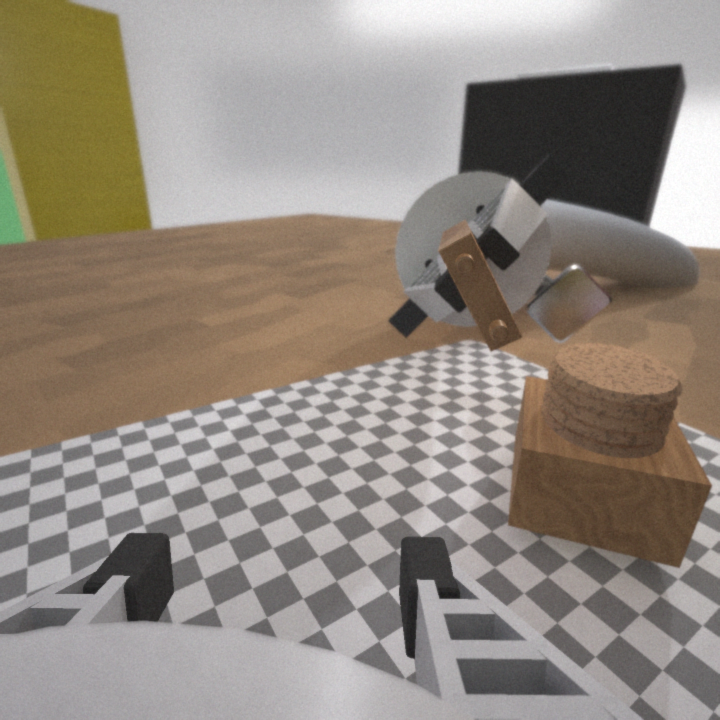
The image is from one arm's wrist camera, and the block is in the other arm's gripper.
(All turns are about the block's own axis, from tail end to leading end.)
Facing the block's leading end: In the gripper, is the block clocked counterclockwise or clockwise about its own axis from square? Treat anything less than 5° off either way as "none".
clockwise
